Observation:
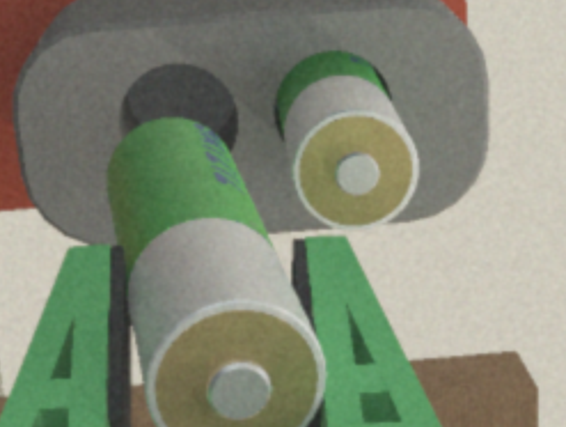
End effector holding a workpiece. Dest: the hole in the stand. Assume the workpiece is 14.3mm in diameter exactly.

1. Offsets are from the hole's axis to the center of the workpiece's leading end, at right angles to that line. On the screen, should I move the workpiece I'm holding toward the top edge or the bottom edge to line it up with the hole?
bottom

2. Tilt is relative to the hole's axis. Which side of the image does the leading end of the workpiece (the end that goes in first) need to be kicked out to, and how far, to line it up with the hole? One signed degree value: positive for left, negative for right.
-7°

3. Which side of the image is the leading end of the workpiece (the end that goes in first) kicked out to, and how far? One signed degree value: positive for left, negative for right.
7°

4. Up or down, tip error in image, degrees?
Up 3°

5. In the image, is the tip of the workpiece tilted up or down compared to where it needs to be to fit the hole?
up

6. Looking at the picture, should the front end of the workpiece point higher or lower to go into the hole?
lower
